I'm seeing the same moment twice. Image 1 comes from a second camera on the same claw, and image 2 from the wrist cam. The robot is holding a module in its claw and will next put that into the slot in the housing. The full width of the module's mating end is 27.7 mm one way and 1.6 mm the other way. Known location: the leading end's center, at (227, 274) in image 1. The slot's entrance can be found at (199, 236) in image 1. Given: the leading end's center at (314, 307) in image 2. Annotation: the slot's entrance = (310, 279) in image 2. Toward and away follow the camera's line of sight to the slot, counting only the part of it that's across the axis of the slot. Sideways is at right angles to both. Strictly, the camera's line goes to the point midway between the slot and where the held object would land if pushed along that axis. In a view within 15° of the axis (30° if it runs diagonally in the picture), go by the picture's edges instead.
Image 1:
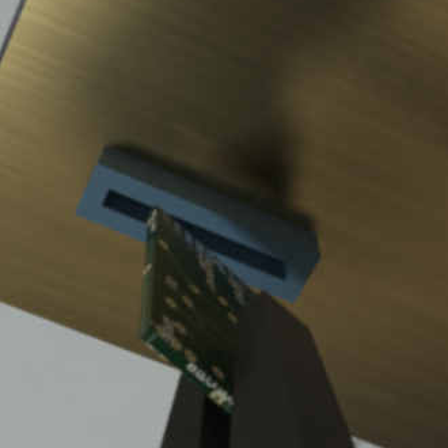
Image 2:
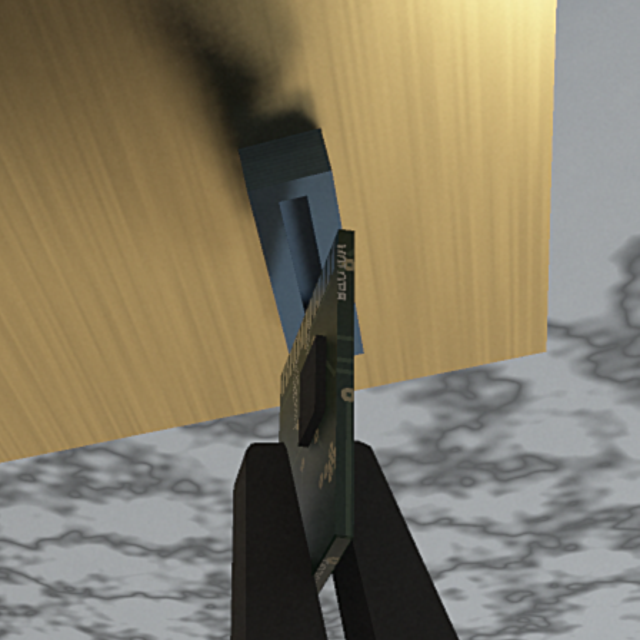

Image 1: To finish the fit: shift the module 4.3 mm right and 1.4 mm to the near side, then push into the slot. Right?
No. That move goes the wrong way. Swing the module's back end 5° left and 10° to the far side, pivoting on its leading end. Twist it 19° counterclockwise, as seen from its back end. Shift the module 4.3 mm left and 1.4 mm to the near side. Then push it straight in.
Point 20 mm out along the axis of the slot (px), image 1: (189, 325)
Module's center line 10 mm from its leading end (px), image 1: (233, 308)
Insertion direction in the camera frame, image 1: [-0.02, -0.31, 0.95]
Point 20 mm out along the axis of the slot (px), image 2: (345, 430)
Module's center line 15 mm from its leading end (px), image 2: (312, 428)
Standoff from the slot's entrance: 7.0 mm
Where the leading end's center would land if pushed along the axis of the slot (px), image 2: (303, 256)
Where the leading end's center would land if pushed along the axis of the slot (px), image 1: (228, 246)

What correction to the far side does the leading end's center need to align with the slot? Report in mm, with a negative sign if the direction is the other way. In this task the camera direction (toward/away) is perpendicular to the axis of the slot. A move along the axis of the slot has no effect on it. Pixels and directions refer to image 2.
+4.5

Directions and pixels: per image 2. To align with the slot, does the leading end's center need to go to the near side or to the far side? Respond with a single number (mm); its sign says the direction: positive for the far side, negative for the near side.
+4.5
